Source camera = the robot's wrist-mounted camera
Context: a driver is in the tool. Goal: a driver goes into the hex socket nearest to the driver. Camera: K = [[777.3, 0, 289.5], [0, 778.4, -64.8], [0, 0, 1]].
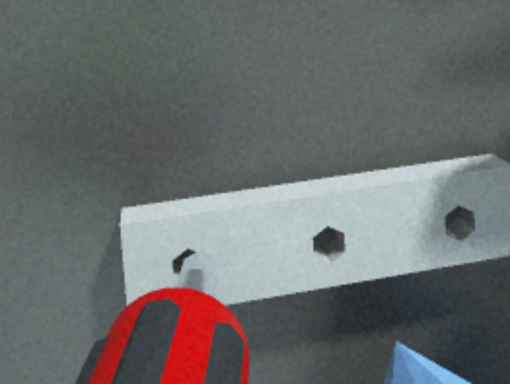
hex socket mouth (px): (189, 267)
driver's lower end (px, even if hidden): (201, 267)
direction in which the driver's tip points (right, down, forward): [0.00, 0.00, 1.00]
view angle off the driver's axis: 24 deg
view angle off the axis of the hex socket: 22 deg
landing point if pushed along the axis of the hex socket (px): (199, 255)
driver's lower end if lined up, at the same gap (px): (191, 280)
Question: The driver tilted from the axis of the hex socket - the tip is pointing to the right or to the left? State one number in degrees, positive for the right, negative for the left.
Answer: 10
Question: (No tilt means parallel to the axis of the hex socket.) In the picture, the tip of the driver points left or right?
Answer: right
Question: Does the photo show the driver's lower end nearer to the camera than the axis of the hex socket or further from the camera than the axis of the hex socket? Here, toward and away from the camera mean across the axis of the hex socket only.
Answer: nearer
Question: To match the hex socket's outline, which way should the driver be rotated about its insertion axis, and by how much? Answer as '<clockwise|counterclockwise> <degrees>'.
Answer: counterclockwise 5
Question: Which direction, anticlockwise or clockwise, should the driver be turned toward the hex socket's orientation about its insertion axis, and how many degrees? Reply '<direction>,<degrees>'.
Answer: anticlockwise,5
